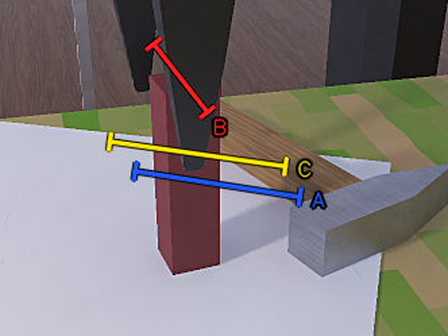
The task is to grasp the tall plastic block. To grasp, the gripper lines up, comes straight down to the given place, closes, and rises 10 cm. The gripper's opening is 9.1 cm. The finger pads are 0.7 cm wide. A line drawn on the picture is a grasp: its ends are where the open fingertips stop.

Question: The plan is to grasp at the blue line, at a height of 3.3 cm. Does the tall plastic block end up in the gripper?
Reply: No
